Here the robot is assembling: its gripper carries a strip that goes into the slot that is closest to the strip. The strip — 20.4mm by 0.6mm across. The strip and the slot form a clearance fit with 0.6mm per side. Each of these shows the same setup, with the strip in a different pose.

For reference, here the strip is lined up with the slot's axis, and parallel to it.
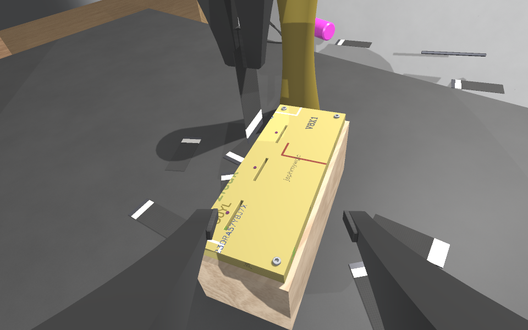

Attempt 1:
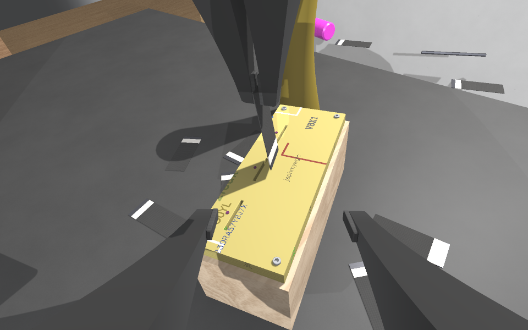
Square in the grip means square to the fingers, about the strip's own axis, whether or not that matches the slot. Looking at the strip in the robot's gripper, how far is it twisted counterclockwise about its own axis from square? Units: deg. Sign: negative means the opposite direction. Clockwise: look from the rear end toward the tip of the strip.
8

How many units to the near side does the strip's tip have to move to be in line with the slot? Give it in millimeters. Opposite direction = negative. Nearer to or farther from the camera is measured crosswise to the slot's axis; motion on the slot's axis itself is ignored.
2.1

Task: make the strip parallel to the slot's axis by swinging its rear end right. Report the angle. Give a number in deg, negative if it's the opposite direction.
6

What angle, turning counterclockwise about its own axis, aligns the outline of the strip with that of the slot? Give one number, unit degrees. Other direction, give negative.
-8

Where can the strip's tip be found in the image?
(274, 159)

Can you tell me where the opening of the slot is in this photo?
(260, 168)
